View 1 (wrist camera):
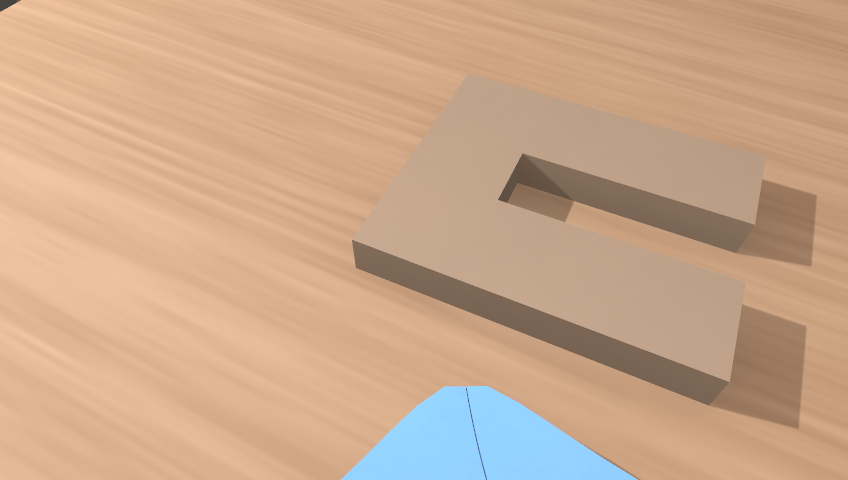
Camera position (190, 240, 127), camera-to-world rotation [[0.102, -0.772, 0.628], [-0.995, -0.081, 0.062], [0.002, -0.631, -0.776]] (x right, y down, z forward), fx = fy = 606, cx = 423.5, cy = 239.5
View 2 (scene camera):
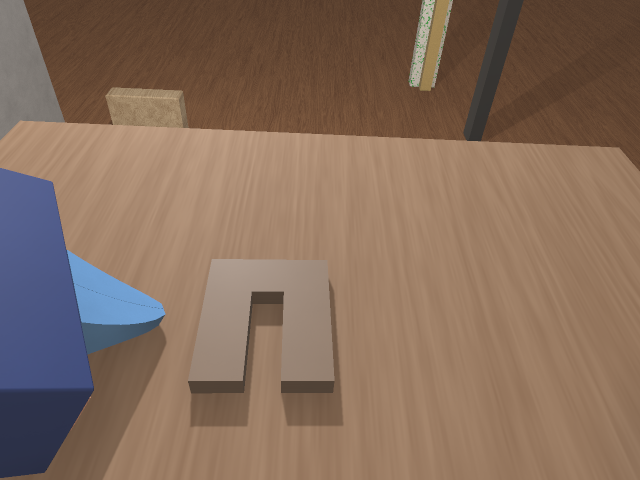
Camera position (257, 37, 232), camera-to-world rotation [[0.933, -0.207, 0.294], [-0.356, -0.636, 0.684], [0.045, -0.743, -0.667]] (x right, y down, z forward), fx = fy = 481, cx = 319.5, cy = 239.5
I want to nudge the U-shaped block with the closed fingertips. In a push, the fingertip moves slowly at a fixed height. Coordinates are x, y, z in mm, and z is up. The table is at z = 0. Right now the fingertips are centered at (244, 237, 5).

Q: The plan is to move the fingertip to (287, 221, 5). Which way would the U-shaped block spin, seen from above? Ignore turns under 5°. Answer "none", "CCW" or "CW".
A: none
